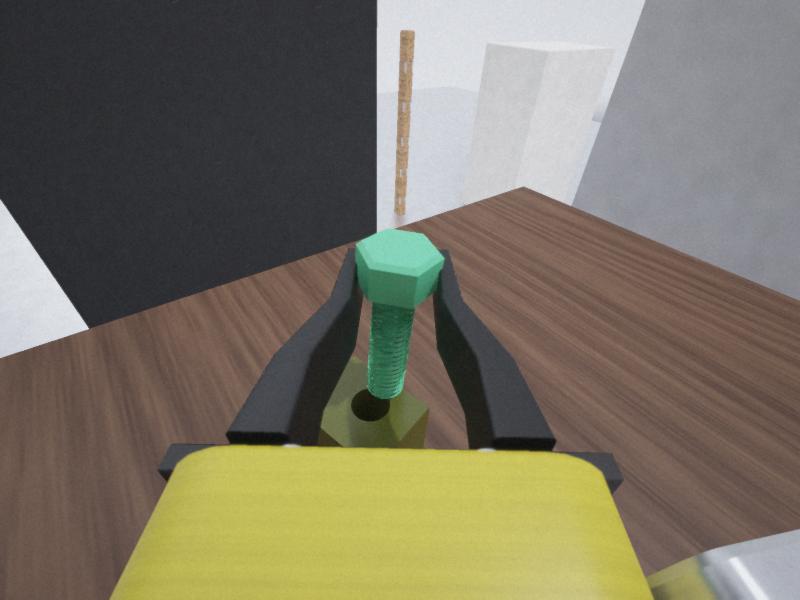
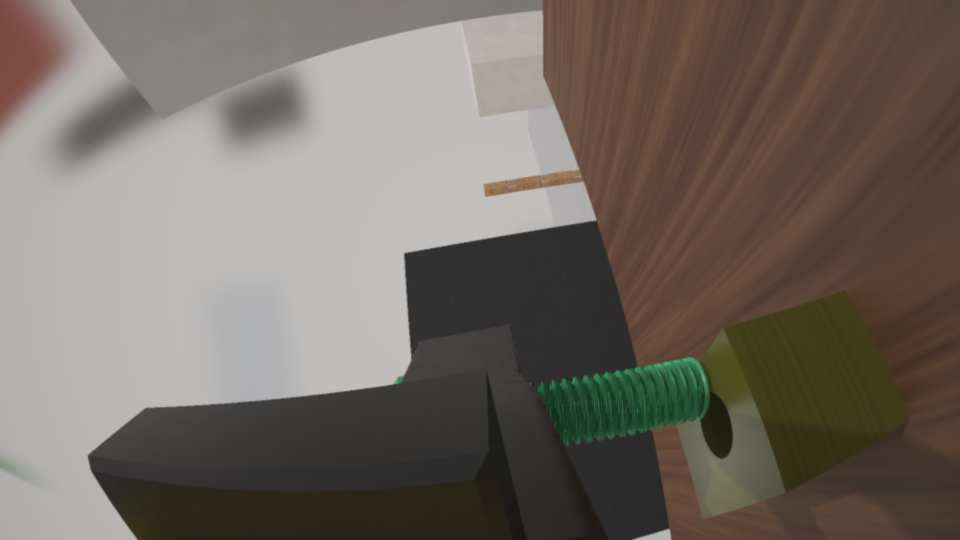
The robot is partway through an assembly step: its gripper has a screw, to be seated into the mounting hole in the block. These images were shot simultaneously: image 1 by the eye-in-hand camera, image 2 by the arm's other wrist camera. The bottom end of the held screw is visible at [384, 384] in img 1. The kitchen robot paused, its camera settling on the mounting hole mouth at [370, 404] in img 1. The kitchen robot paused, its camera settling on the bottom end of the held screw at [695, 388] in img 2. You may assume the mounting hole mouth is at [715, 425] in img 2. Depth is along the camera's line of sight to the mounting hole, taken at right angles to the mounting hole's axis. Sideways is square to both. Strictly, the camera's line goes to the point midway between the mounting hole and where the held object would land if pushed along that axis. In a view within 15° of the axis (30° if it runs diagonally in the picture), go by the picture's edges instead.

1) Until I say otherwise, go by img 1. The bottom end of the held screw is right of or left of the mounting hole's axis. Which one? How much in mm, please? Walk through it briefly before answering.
Tip at [384, 384], mounting hole at [370, 404]
Gap along the axis ≈ 0.9 mm
Pushed straight in, it lands at [384, 386]
Its miss has a component of 13.8 px right
Scale that way ≈ 2.35 px/mm
Offset = 13.8 / 2.35 = 5.9 mm
=> 5.9 mm right
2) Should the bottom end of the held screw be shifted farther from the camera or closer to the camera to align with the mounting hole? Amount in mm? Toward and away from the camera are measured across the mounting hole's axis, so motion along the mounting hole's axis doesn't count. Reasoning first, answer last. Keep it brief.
Img 1: tip at [384, 384], mounting hole at [370, 404]
Img 2: tip at [695, 388], mounting hole at [715, 425]
Let g be the gap along the axis, d the offset away from img 1's camera, and s the offset to the right in img 1
s ≈ 5.9 mm
In img 1 it looks 7.8 mm out along the axis: 0.57 g + 0.82 d - 0.03 s = 7.8
In img 2 it looks 2.4 mm out along the axis: 0.9 g + 0.35 d - 0.27 s = 2.4
Solving: g = 0.9 mm, d = 9.1 mm
=> 9.1 mm closer
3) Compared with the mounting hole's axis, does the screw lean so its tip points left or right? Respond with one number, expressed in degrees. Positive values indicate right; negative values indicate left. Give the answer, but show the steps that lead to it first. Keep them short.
Tip at [384, 384]
50 mm back along its center line: [394, 294]
If it were straight, that would be at [386, 295]
The difference has a component of 8.1 px right
At about 2.86 px/mm, that's 8.1 / 2.86 = 2.8 mm
Its tail end leans asin(2.8 / 50) = 3° that way, so its tip points left
=> -3
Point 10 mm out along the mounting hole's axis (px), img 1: [370, 389]
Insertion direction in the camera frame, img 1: [-0.04, 0.77, 0.63]
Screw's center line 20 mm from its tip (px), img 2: [619, 403]
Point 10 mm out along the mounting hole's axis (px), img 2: [677, 437]
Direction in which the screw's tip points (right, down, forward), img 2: [0.99, -0.11, -0.03]
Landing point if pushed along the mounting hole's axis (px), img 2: [698, 387]
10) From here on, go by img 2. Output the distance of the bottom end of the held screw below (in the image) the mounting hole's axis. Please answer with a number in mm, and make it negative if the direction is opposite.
-10.0
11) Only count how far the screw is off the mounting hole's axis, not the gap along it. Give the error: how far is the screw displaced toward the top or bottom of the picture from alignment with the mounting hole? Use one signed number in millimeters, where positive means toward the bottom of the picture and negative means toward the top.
-10.0 mm
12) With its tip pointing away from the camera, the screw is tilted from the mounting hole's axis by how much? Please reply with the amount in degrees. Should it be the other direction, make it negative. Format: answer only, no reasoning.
2
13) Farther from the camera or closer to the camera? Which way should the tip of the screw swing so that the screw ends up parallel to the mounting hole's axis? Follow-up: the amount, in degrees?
2° closer
